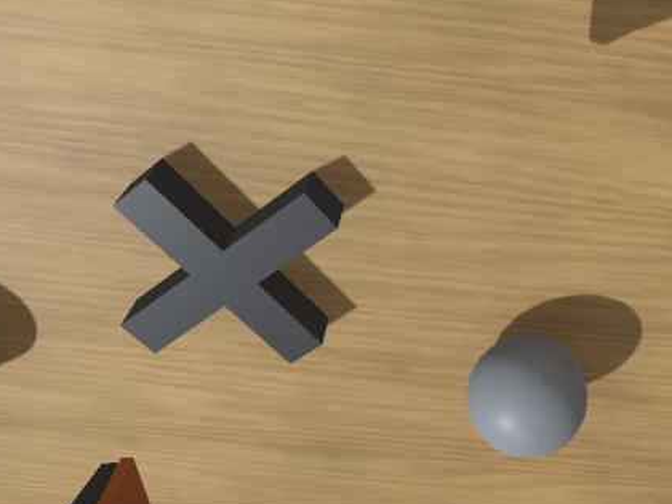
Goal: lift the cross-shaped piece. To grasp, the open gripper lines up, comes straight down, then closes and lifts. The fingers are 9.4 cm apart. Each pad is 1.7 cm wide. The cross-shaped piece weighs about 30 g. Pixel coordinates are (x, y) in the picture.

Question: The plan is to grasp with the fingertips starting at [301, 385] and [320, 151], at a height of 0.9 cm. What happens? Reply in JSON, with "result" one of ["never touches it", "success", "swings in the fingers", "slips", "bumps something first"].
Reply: {"result": "success"}
